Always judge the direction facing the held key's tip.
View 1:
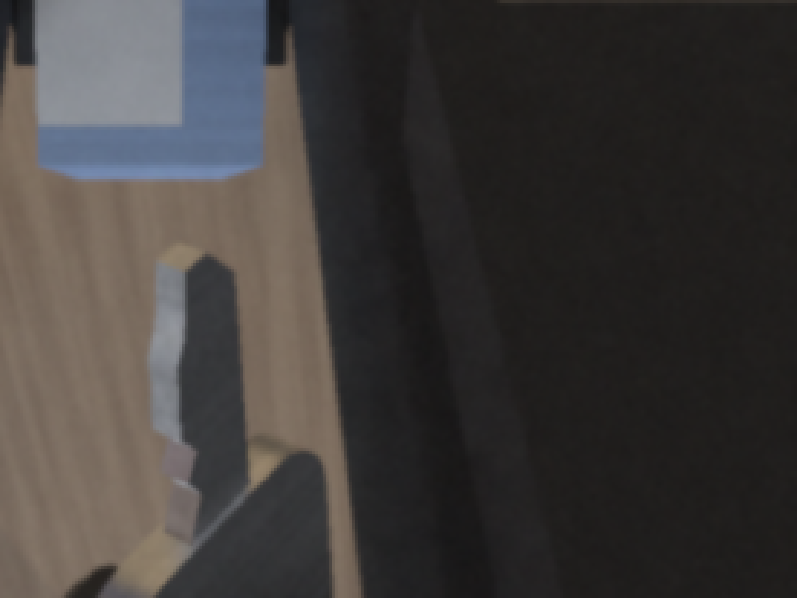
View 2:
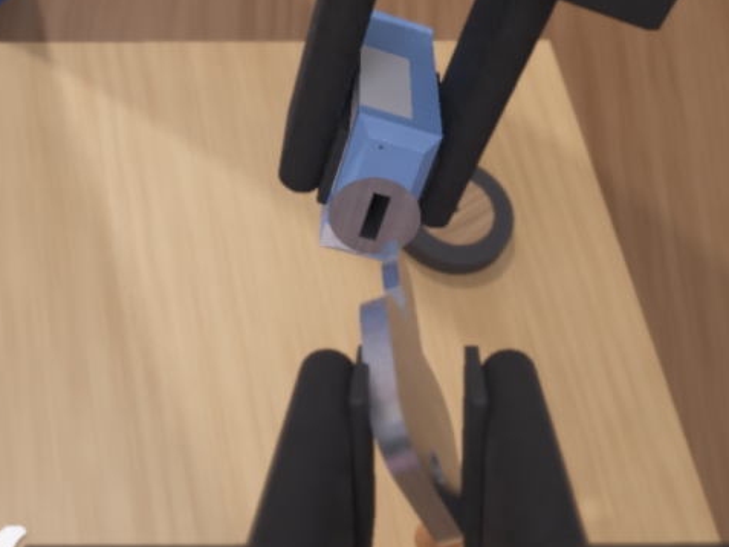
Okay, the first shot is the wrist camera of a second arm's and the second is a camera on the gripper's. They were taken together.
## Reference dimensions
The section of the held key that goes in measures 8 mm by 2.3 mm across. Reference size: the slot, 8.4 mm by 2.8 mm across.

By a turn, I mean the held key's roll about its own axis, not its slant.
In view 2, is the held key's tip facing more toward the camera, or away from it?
away

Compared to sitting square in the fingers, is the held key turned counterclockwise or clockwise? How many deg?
clockwise, 20°
